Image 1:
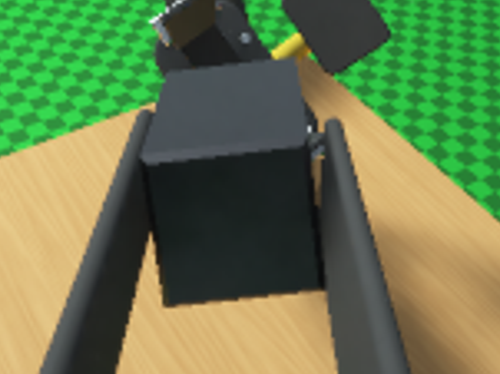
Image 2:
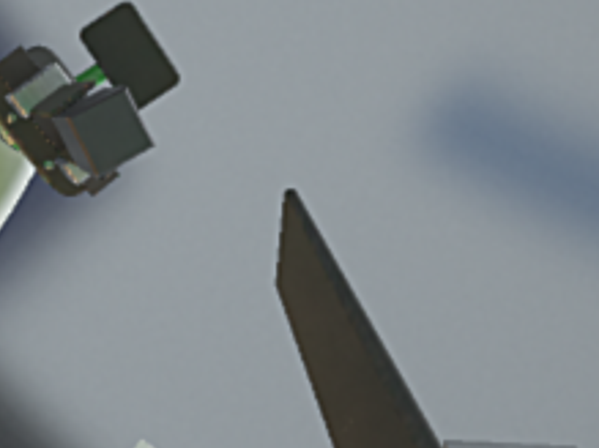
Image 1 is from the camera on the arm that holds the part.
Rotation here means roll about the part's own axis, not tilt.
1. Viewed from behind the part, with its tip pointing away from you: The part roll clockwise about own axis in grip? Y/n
no

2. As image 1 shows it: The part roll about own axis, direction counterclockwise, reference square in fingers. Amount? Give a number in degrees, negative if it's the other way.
+10

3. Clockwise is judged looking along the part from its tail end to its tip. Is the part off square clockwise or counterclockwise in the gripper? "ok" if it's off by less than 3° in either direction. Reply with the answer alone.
counterclockwise

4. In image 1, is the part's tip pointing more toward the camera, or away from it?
away

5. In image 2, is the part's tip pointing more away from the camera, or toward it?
toward

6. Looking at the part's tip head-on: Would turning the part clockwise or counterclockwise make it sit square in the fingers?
counterclockwise
